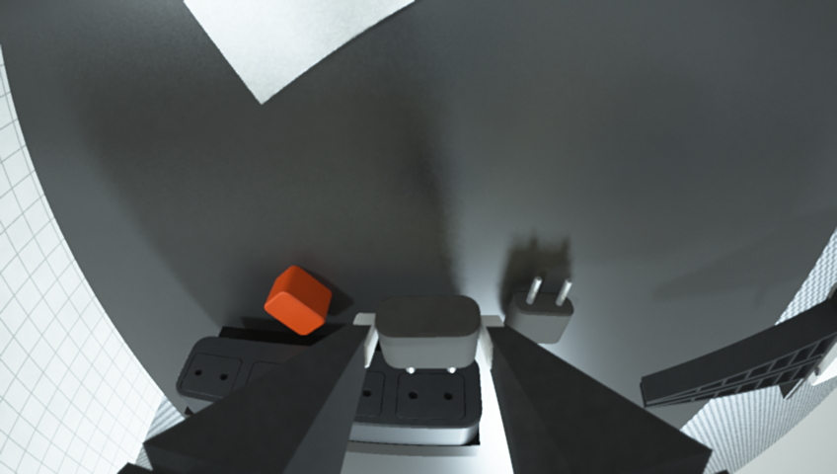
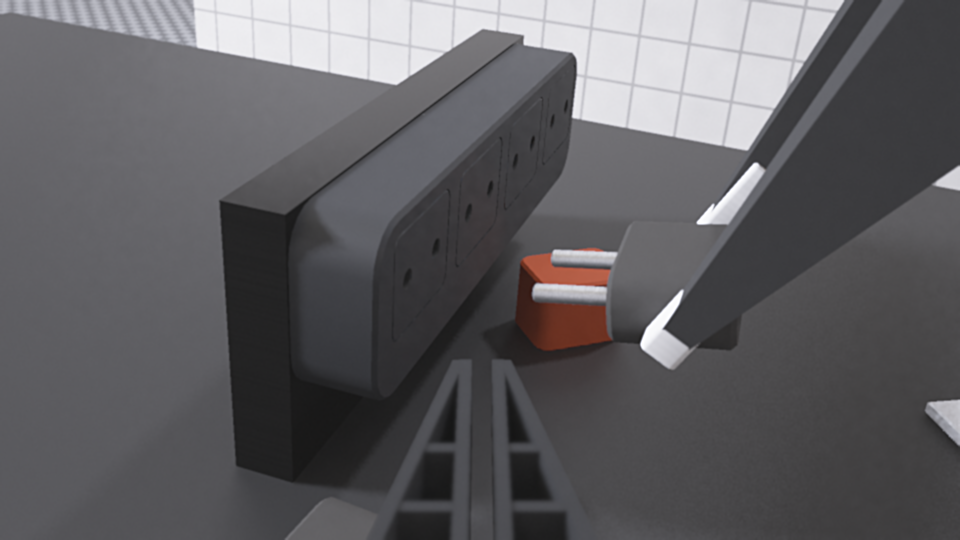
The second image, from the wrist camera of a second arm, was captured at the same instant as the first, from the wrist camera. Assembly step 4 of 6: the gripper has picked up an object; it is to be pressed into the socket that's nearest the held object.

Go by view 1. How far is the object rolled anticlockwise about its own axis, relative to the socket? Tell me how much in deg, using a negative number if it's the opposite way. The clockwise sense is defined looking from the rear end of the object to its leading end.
1
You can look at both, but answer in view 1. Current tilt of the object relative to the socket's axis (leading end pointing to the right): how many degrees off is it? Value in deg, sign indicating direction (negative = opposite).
2
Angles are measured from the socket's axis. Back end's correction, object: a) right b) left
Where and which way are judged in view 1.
a
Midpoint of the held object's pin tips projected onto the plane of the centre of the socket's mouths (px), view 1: (429, 401)
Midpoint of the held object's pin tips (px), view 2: (543, 275)
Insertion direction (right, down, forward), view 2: [-0.94, -0.21, 0.27]
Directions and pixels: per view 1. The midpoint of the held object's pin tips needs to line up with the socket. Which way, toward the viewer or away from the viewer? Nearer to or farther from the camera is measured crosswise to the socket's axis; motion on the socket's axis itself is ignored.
Away
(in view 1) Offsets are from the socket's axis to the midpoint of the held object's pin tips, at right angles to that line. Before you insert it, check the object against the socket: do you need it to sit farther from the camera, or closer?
Farther
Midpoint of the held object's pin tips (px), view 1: (431, 368)
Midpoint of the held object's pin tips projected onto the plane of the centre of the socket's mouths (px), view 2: (423, 248)
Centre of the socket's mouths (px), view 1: (431, 395)
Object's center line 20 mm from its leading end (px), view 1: (429, 348)
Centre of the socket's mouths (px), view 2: (422, 263)
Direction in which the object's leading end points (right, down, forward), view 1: [0.05, 0.69, 0.72]
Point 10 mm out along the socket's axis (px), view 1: (431, 385)
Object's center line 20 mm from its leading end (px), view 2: (625, 279)
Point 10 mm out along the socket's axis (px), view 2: (459, 271)
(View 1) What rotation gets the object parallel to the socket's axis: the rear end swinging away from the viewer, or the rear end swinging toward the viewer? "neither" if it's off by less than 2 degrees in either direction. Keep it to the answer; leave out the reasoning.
Away
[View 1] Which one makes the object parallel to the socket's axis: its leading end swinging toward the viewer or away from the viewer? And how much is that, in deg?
Toward, 9 degrees
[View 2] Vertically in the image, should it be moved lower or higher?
Lower
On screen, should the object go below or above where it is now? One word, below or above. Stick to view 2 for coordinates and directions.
below
